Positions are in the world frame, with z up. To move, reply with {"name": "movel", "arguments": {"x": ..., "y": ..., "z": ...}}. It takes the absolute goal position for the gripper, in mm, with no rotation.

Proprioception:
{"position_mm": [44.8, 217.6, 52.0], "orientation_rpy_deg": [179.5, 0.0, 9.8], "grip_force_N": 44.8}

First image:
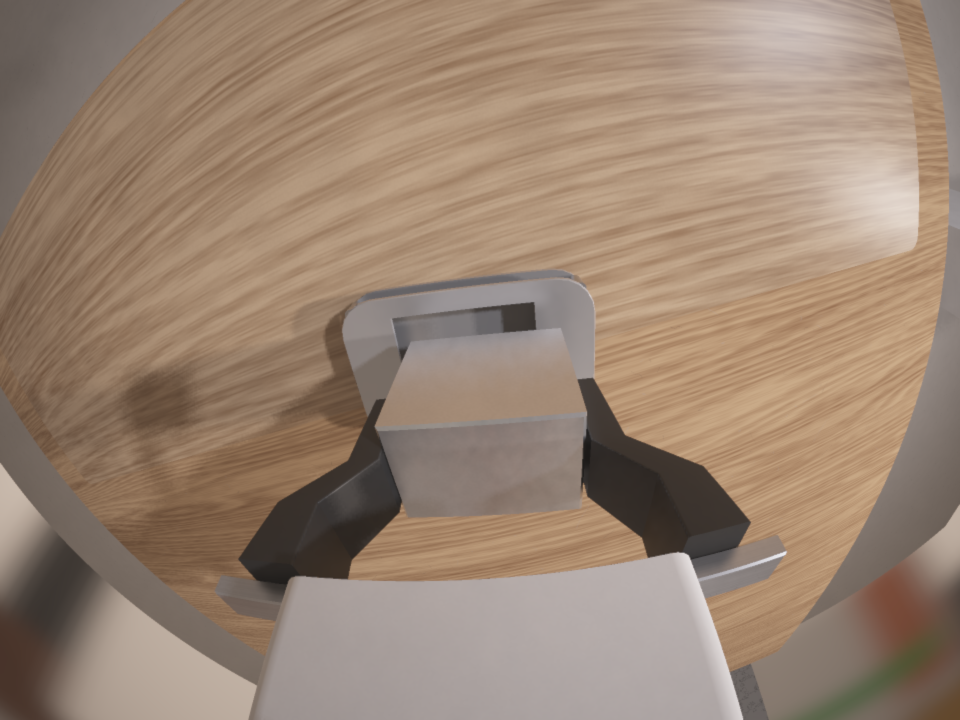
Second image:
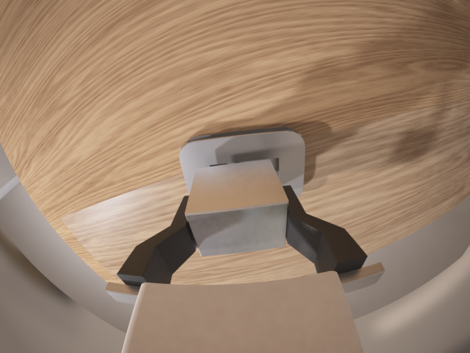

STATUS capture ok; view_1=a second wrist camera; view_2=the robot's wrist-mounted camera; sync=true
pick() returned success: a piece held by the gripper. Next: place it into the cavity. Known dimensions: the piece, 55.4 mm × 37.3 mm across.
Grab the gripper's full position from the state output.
[44.8, 217.6, 52.0]
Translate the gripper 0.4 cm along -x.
{"name": "movel", "arguments": {"x": 40.8, "y": 217.6, "z": 52.0}}
